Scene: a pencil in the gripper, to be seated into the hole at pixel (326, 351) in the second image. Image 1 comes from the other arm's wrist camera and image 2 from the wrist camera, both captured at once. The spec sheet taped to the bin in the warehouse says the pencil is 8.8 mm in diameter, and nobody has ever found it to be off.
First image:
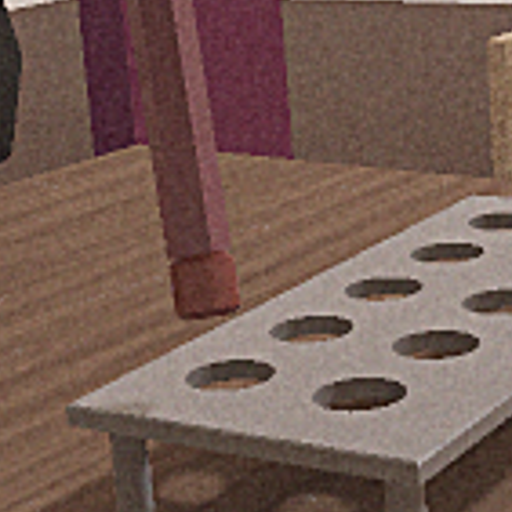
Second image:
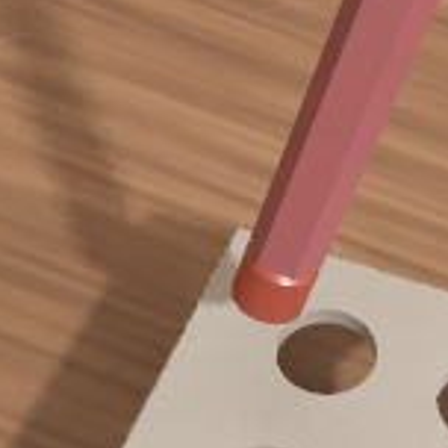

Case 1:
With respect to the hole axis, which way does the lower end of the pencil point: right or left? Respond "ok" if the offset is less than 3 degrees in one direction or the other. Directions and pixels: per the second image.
left

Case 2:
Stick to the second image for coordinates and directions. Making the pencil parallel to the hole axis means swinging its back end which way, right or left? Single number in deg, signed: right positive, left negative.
-15

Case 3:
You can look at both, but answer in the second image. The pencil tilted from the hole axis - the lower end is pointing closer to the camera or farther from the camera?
closer

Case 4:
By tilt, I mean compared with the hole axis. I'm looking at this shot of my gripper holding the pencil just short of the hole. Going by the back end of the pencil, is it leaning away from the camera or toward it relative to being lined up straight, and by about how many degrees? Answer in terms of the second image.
Away from the camera, 9°

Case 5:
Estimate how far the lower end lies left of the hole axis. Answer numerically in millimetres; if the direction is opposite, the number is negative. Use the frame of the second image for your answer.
7.6
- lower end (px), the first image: (210, 317)
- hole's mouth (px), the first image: (229, 375)
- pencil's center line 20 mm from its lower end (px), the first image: (186, 169)
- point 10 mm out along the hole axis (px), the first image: (223, 306)
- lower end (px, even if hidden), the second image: (265, 301)
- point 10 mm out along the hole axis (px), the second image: (330, 305)
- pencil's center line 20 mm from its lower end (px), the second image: (316, 179)
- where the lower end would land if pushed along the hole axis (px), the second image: (264, 352)
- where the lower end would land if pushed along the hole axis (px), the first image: (217, 394)
